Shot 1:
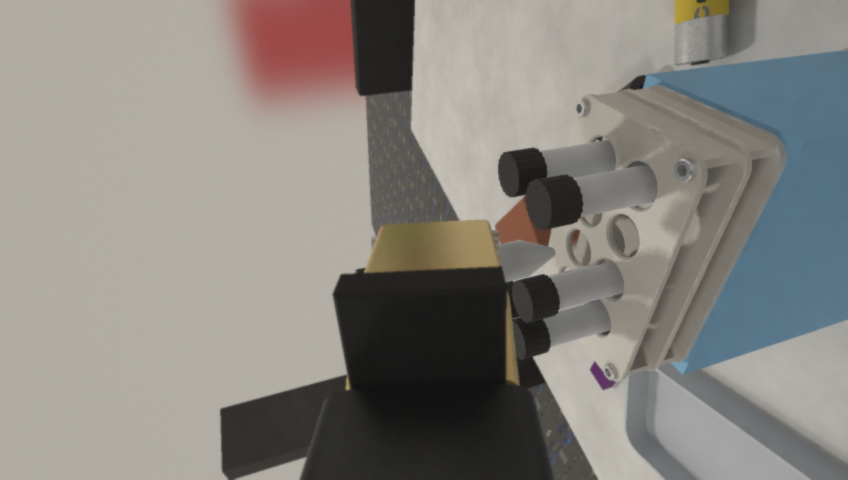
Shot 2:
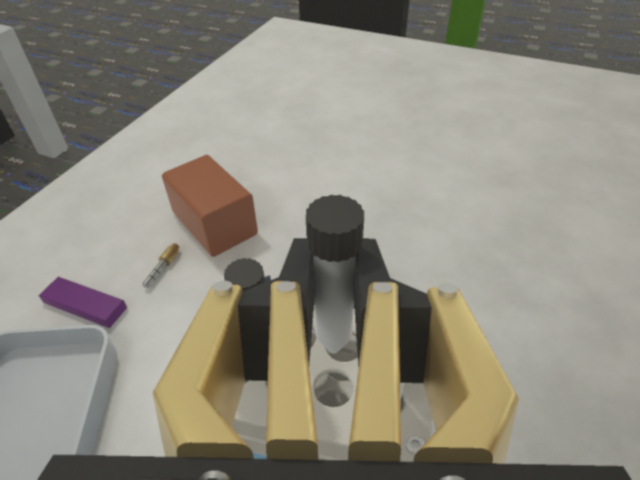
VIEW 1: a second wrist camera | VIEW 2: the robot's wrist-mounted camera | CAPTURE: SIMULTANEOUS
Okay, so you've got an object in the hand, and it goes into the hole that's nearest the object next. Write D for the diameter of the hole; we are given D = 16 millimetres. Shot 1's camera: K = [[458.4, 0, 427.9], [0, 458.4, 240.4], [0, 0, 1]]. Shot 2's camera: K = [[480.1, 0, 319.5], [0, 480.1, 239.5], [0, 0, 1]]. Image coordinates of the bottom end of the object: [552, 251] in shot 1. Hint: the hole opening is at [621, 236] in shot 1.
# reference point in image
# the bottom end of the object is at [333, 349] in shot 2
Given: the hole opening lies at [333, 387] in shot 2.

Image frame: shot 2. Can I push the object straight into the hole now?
Yes. It's lined up and straight, so slide it straight in.
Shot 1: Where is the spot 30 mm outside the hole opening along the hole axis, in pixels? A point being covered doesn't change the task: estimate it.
[547, 253]
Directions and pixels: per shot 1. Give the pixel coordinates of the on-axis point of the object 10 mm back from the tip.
[526, 257]
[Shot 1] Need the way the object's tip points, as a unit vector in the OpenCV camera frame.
[0.95, -0.19, 0.26]
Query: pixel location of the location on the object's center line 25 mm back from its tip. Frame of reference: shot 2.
[334, 307]
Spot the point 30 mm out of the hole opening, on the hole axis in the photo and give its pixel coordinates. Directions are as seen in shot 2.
[333, 346]
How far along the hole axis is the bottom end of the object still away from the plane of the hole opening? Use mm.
28.0 mm
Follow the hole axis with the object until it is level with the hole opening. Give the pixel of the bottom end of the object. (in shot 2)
[333, 387]
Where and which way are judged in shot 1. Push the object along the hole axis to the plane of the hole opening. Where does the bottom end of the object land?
[621, 236]
